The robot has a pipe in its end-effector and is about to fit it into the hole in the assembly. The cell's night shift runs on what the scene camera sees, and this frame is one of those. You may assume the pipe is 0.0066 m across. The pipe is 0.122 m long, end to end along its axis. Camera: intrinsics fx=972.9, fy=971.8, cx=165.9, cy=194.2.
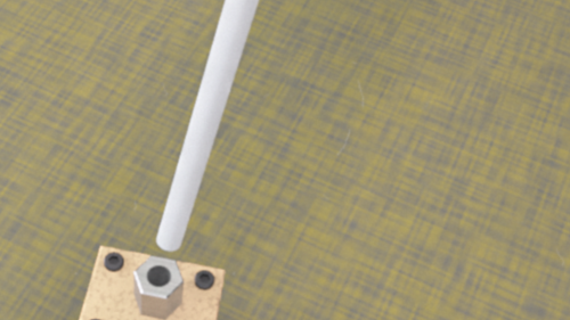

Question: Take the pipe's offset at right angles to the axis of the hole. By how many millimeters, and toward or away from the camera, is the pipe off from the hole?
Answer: 1.1 mm toward the camera.

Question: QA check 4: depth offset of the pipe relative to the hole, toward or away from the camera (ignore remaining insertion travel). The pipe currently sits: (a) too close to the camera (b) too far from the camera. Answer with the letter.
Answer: a

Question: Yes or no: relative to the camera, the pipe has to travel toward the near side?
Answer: No

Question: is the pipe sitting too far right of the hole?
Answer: yes

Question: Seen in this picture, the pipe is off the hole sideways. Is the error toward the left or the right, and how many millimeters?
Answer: Toward the right, 2.2 mm

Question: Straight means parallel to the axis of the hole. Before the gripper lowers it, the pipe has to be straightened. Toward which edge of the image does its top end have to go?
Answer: Left

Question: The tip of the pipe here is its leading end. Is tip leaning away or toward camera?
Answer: toward

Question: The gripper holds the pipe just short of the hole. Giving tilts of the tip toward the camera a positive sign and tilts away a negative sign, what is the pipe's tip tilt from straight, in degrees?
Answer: +10°

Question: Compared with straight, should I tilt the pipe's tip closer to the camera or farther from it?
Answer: Farther from the camera.
